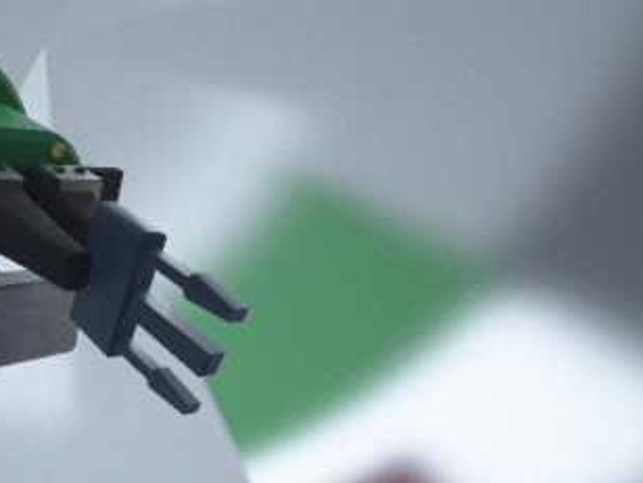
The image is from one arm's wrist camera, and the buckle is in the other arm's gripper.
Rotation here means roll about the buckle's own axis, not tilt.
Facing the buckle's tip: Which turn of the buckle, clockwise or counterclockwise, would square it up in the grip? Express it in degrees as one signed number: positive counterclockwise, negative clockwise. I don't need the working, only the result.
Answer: +4

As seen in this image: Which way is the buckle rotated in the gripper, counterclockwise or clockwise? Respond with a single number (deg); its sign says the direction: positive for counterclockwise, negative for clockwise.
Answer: -4
